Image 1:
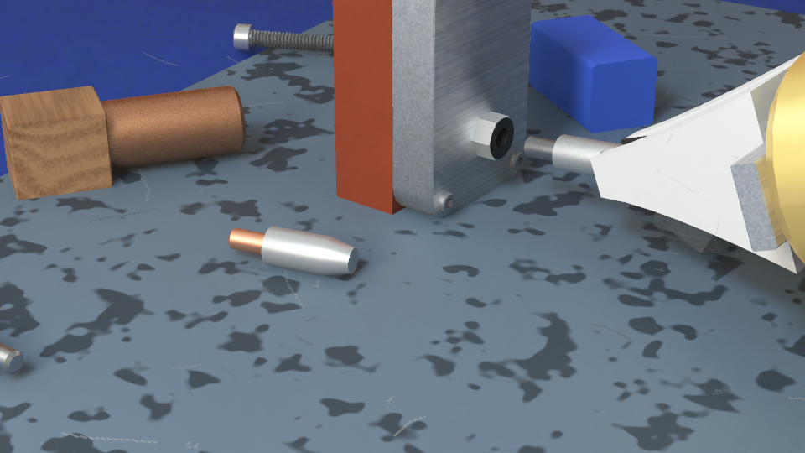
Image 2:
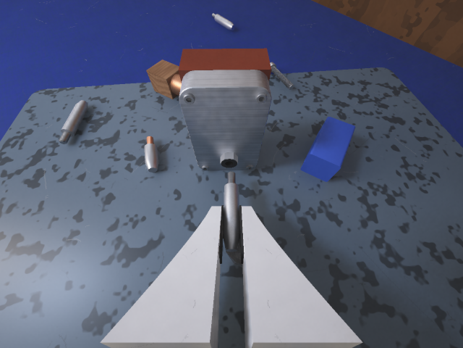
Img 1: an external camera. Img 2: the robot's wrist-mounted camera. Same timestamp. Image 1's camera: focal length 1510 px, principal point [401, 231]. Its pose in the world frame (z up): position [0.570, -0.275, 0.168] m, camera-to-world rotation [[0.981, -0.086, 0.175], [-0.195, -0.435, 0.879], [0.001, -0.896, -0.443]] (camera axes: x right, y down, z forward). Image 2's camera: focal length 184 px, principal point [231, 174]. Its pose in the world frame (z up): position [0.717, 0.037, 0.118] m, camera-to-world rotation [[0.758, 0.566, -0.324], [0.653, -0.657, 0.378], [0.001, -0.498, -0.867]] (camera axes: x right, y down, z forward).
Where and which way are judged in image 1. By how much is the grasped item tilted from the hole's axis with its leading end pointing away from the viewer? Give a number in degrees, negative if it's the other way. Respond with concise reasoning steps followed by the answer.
If it were straight, the grasped item would be seen about 61° from end-on
It's seen about 58° from end-on
Its back end leans 61 - 58 = 3° toward the viewer, so its leading end points away from the viewer
Final answer: 3

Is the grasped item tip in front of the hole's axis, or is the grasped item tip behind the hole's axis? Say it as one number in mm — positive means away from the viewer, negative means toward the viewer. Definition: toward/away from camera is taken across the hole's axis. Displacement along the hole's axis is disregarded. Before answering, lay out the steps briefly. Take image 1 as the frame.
Image 1: leading end at [527, 146], hole at [502, 138]
Image 2: leading end at [231, 173], hole at [229, 163]
Let g be the gap along the axis, d the offset away from image 1's camera, and s the offset downward in image 1
s ≈ 0.1 mm
In image 1 it looks 7.1 mm out along the axis: 0.87 g + 0.5 d = 7.1
In image 2 it looks 1.5 mm across the axis (right is positive): 0.9 d - 0.44 s = 1.5
Solving: g = 7.2 mm, d = 1.7 mm
Final answer: 1.7

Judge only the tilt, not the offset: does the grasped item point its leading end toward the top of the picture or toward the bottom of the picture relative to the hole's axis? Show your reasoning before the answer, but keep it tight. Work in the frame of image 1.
Leading end at [527, 146]
10 mm back along its center line: [558, 151]
If it were straight, that would be at [559, 154]
The difference has a component of 3.1 px toward the top of the picture
At about 3.79 px/mm, that's 3.1 / 3.79 = 0.8 mm
Its back end leans asin(0.8 / 10) = 5° that way, so its leading end points toward the bottom of the picture
Final answer: Down

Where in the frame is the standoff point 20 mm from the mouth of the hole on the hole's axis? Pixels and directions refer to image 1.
[565, 156]

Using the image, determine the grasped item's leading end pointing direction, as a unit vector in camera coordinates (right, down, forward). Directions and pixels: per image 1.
[-0.78, -0.18, 0.59]

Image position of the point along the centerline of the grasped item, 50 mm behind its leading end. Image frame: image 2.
[231, 250]

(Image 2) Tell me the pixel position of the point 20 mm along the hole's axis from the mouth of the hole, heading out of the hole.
[229, 189]

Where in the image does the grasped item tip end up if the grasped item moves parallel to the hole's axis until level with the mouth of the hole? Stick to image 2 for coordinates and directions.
[231, 164]

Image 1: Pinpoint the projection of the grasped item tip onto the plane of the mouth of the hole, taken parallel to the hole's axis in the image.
[504, 139]

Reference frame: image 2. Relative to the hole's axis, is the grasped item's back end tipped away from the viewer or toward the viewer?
Toward

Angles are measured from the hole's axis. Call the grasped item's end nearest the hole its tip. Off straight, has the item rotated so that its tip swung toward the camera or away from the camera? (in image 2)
Away from the camera
